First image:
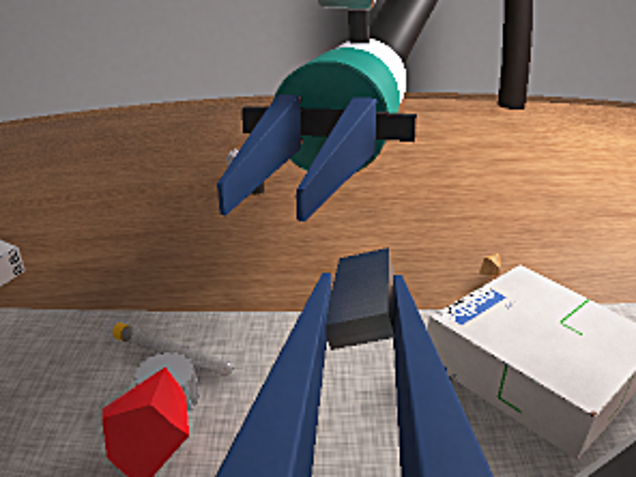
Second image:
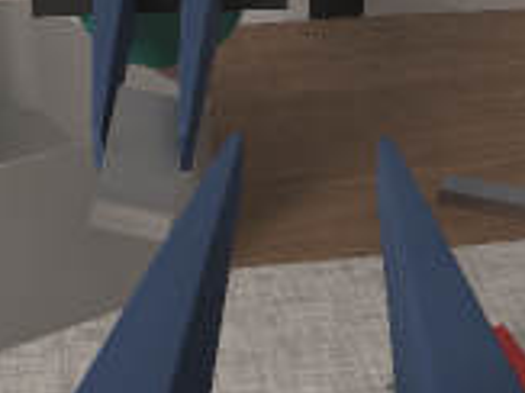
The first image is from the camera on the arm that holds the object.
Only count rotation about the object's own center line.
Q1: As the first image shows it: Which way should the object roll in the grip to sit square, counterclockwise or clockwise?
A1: Clockwise
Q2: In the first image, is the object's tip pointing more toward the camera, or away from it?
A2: Away
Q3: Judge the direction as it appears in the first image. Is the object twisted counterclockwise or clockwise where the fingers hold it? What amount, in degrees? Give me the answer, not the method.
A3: Counterclockwise, 16 degrees
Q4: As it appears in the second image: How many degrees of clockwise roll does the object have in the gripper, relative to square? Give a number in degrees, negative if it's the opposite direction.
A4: 16
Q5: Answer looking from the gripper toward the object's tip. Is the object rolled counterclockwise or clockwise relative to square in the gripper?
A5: Counterclockwise
